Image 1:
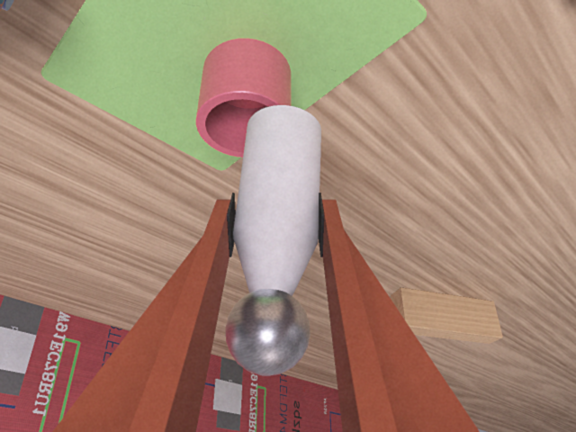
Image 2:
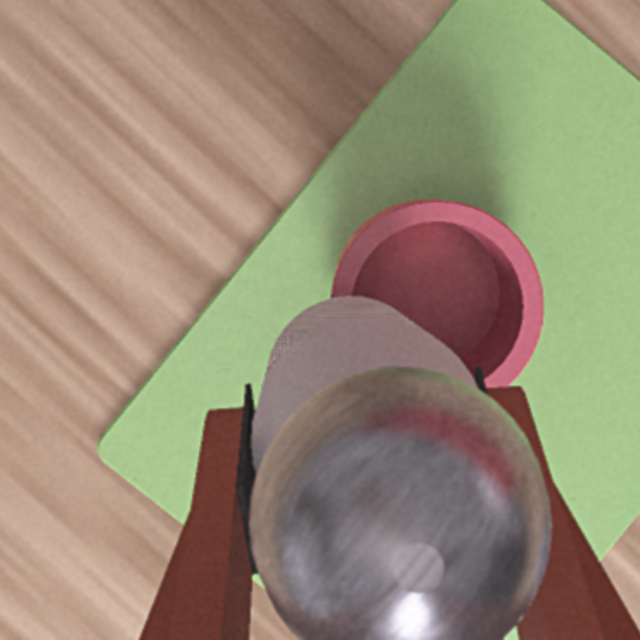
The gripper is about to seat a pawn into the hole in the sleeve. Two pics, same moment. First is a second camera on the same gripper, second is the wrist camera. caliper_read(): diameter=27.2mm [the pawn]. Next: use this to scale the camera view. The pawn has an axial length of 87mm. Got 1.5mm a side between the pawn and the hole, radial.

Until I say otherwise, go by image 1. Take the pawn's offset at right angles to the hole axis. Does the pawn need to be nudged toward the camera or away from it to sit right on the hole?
Away from it
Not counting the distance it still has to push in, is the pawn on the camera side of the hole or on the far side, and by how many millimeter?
On the camera side, 10.4 mm.
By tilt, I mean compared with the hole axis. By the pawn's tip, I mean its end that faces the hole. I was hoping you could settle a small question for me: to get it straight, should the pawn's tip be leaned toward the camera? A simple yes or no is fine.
No
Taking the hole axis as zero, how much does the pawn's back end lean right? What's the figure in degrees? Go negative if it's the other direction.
-3
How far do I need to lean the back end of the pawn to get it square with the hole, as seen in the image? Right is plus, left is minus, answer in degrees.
3°
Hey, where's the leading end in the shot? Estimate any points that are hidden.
[284, 130]
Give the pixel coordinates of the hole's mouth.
[243, 127]
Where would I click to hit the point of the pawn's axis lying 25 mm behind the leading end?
[279, 187]
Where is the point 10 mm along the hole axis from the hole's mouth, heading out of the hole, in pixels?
[242, 147]
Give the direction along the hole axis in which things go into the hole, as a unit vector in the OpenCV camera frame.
[0.00, -0.84, 0.54]
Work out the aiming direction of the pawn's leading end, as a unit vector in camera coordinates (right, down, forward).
[0.06, -0.86, 0.50]
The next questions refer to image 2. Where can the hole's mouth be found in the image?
[437, 307]
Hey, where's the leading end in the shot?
[349, 379]
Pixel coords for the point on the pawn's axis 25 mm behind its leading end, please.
[359, 406]
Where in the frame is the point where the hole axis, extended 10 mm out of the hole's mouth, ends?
[443, 315]
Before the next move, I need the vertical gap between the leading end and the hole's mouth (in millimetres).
10.1
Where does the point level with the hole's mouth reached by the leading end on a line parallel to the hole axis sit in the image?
[349, 367]
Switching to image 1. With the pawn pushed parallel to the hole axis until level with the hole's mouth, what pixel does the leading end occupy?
[284, 110]
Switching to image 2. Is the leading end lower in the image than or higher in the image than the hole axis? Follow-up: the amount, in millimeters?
10.4 mm lower
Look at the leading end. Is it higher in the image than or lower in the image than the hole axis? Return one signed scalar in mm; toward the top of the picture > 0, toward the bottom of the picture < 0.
-10.4
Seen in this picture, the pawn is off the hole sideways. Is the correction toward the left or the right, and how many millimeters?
Toward the right, 15.3 mm
